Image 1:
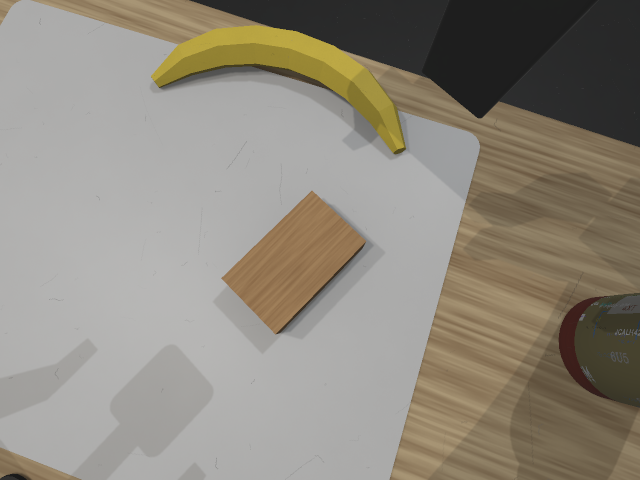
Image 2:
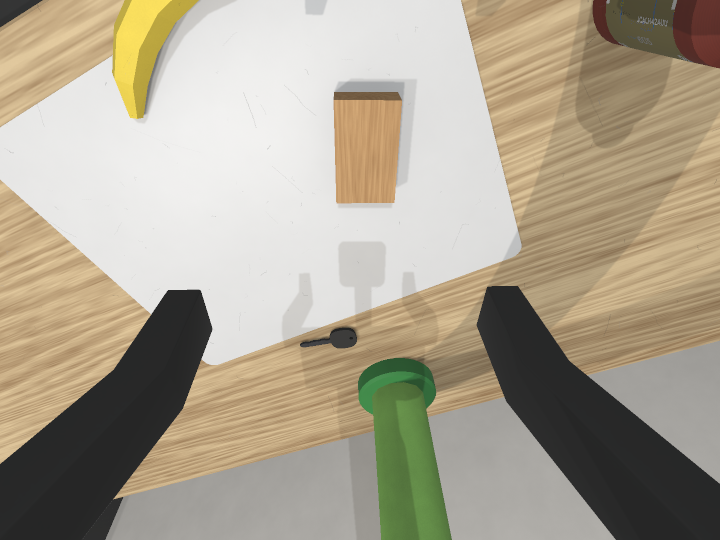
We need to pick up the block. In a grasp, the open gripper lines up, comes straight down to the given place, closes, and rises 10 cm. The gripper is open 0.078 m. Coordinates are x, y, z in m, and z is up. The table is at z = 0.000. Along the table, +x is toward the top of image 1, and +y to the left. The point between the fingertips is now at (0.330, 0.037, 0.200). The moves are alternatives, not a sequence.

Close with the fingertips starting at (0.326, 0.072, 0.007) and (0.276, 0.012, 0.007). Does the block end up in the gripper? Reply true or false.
true

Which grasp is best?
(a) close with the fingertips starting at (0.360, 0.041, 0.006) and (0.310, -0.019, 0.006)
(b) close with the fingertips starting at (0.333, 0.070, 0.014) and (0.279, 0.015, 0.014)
(b)

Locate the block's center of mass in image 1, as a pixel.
(295, 262)

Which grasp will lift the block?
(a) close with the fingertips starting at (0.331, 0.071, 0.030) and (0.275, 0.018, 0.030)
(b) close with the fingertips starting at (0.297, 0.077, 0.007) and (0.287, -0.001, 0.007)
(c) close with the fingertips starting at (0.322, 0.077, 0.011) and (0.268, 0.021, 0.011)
(c)

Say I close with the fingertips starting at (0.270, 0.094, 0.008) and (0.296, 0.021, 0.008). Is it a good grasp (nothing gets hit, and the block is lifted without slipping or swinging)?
No.

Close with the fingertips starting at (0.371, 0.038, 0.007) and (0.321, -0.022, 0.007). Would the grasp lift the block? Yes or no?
No

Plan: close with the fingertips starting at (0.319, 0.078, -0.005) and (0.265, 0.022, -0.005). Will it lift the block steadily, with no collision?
No
